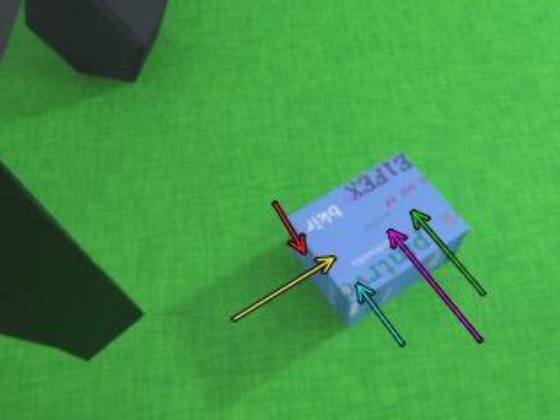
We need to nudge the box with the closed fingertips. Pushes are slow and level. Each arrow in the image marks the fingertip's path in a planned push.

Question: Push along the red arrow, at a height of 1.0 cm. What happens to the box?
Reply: It slides, and turns counterclockwise by about 20° (seen from above).

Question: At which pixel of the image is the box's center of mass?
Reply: [374, 239]

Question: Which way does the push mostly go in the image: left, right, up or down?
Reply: down

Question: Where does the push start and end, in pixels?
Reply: From [274, 203] to [303, 251]
